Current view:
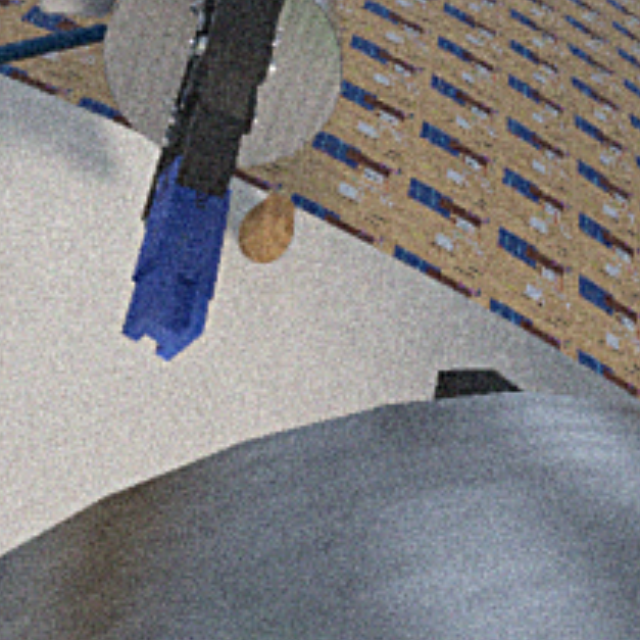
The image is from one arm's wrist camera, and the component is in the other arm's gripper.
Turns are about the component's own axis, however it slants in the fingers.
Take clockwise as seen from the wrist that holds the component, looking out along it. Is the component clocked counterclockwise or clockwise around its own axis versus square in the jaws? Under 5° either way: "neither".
Counterclockwise
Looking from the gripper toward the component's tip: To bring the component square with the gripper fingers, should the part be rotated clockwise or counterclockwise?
Clockwise
